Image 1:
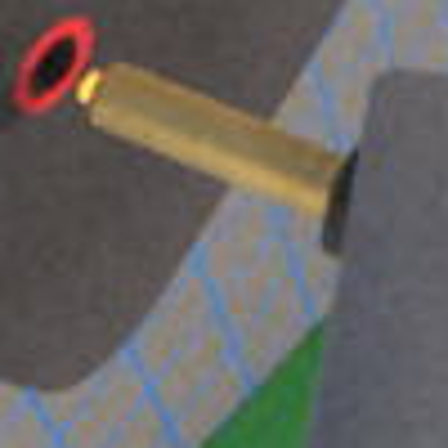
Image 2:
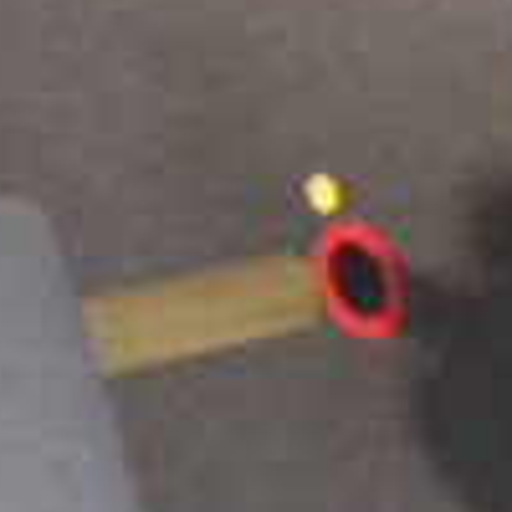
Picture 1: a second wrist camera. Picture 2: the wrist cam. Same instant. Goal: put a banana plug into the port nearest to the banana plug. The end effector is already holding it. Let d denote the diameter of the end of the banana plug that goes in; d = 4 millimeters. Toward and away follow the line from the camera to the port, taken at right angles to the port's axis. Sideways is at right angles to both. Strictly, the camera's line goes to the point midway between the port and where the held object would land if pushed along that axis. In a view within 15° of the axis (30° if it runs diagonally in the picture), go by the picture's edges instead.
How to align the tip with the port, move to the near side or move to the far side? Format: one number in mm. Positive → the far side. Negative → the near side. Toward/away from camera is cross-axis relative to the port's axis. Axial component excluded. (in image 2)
-0.4

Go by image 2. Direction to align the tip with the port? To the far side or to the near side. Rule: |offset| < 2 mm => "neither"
neither

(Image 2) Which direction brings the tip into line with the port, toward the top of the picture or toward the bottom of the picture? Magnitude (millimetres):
Down, 0.6 mm

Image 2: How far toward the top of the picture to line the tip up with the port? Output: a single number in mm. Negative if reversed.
-0.6

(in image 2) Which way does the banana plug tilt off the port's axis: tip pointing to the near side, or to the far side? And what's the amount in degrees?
Near side, 10°

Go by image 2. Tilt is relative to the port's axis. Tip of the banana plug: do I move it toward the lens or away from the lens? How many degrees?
Away from the lens, 10°

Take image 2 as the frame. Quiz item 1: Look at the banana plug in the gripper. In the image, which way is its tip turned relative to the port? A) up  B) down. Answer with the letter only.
B

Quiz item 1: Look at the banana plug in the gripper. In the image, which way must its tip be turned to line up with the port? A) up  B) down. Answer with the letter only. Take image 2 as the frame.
A
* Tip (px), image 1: (100, 90)
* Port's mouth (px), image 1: (53, 65)
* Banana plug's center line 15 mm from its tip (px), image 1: (305, 176)
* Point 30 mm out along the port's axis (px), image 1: (412, 328)
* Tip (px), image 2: (307, 288)
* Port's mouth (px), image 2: (357, 279)
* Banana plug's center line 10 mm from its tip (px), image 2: (160, 321)
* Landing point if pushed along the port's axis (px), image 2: (348, 270)
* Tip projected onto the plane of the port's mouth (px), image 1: (61, 61)

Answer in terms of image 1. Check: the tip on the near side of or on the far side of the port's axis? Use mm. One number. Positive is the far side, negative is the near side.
0.5

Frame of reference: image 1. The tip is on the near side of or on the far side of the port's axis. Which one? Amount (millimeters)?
Far side, 0.5 mm

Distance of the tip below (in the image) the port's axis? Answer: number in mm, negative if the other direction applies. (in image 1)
-0.5
